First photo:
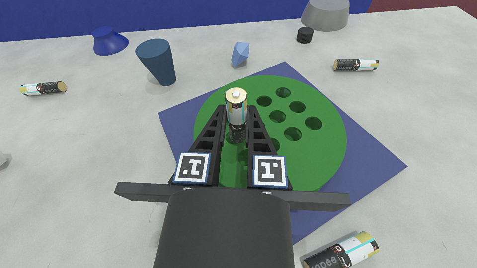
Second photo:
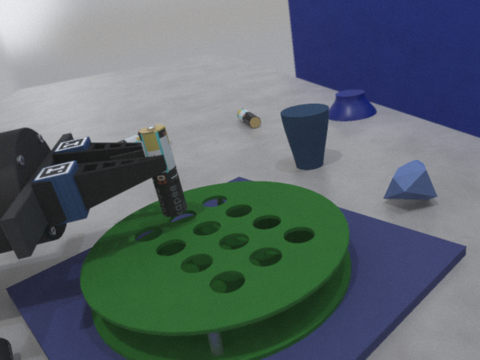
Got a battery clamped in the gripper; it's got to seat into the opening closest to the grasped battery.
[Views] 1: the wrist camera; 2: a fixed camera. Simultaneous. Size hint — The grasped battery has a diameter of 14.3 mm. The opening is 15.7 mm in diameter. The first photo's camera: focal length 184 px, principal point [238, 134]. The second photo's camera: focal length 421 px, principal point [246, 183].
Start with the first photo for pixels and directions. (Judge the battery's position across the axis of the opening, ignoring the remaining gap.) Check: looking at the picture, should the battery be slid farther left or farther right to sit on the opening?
Farther left
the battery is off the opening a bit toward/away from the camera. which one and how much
toward, 4.1 mm
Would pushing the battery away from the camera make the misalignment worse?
No
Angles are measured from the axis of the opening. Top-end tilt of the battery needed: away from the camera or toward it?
The top end needs tilting 2° away from the camera.
